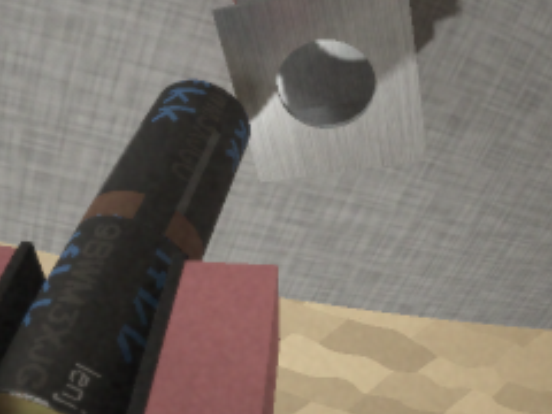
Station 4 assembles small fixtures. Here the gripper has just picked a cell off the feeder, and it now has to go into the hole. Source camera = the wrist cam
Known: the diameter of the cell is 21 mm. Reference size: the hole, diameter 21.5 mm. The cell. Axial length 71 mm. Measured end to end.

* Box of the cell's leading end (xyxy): [155, 78, 251, 160]
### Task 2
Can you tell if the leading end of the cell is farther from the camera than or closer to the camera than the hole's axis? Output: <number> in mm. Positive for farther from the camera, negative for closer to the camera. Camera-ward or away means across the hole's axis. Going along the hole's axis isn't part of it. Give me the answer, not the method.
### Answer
8.7
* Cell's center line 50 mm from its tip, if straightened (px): (139, 303)
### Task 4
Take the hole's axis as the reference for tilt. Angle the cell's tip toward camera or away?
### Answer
away
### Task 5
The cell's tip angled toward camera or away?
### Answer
toward
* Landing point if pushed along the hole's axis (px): (210, 98)
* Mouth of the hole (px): (326, 86)
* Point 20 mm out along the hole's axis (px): (325, 135)
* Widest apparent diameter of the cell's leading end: 101 px
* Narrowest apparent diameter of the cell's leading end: 76 px
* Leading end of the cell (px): (202, 121)
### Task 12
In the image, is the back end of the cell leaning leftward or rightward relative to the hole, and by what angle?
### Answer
Leftward, 6°
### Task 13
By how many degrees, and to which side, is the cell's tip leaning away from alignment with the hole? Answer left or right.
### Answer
6 degrees, right
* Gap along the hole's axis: 10.1 mm
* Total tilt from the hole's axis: 9°
